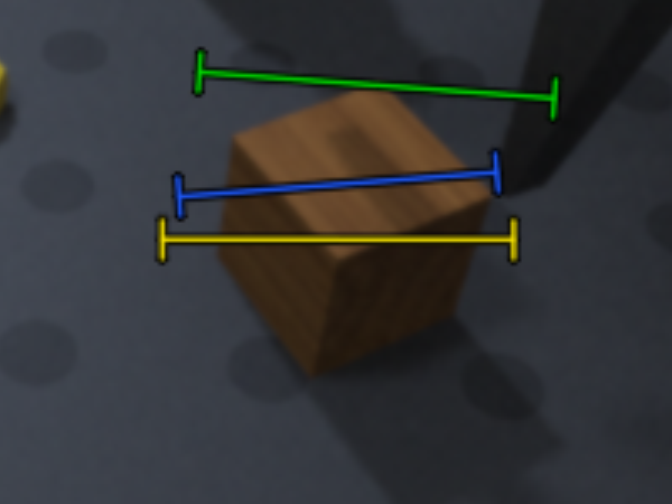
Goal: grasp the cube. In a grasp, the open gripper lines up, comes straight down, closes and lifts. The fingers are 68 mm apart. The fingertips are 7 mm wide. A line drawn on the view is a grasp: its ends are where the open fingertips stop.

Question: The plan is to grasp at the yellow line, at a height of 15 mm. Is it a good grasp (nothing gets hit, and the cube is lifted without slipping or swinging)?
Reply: Yes.
